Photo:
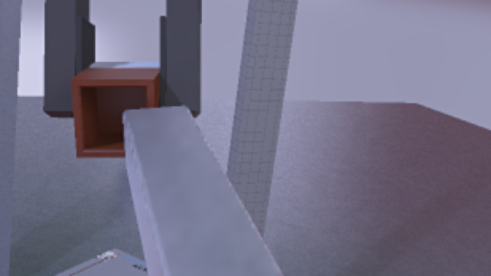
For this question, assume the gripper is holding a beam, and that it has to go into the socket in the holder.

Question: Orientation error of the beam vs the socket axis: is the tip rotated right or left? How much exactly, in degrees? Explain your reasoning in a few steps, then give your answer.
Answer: Tip at [157, 138]
50 mm back along its center line: [184, 211]
If it were straight, that would be at [125, 201]
The difference has a component of 57.2 px right
At about 4.27 px/mm, that's 57.2 / 4.27 = 13.4 mm
Its back end leans asin(13.4 / 50) = 16° that way, so its tip points left
=> 16° left

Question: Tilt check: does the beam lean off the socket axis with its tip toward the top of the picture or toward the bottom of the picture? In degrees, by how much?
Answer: 4° up

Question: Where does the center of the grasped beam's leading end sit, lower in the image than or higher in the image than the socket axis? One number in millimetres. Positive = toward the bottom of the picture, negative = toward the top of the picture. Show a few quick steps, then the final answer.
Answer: Tip at [157, 138], socket at [114, 119]
Gap along the axis ≈ 5.8 mm
Pushed straight in, it lands at [160, 133]
Its miss has a component of 13.8 px toward the bottom of the picture
Scale that way ≈ 3.01 px/mm
Offset = 13.8 / 3.01 = 4.6 mm
=> 4.6

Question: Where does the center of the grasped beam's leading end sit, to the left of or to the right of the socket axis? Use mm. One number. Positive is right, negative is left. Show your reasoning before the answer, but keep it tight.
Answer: Tip at [157, 138], socket at [114, 119]
Gap along the axis ≈ 5.8 mm
Pushed straight in, it lands at [160, 133]
Its miss has a component of 45.0 px right
Scale that way ≈ 3.14 px/mm
Offset = 45.0 / 3.14 = 14.3 mm
=> 14.3
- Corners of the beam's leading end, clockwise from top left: [122, 110], [188, 105], [189, 164], [126, 171]
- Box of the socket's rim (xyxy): [79, 87, 148, 150]
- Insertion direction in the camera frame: [0.00, -0.25, 0.97]
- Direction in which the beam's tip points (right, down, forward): [-0.27, -0.30, 0.91]
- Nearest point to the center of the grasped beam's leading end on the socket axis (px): [110, 124]
